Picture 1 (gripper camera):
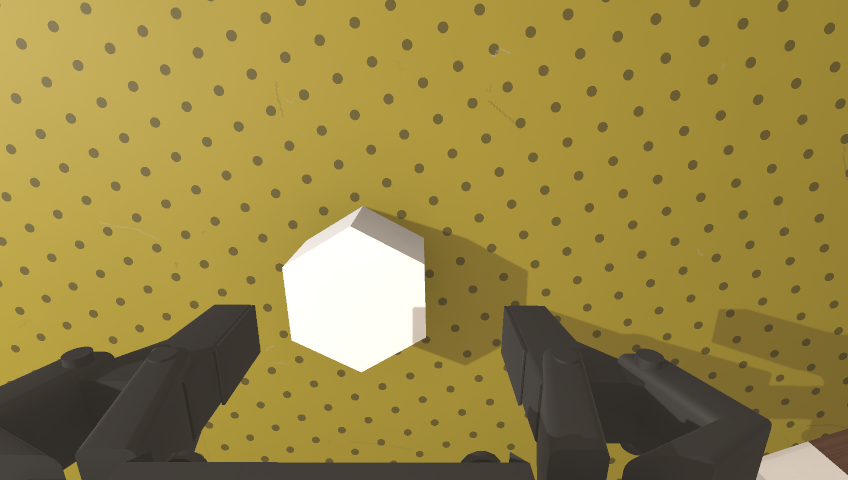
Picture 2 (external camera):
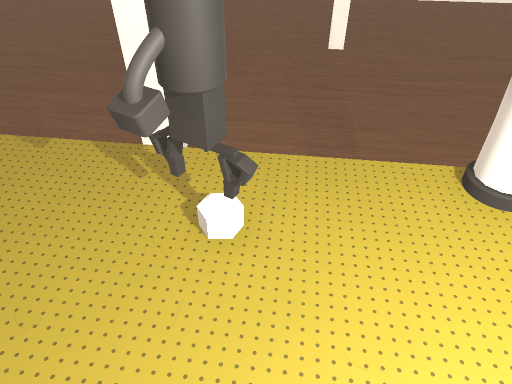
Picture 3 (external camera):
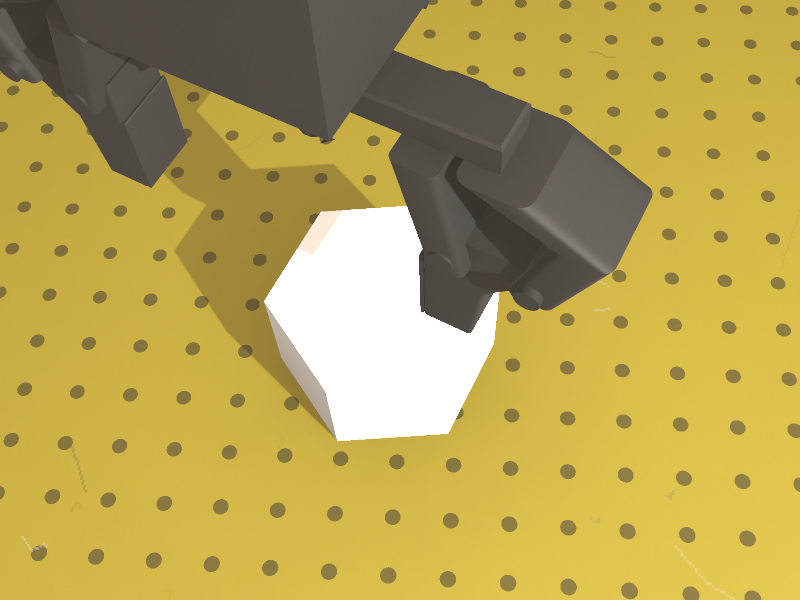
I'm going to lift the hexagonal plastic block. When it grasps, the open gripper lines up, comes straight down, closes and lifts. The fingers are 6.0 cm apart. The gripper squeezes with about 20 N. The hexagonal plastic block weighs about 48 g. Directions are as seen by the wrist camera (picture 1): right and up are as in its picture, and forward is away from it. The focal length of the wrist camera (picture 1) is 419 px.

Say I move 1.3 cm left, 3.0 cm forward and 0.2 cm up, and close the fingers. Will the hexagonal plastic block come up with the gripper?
No

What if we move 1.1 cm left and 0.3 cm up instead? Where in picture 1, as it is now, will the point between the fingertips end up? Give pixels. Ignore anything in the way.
(336, 316)
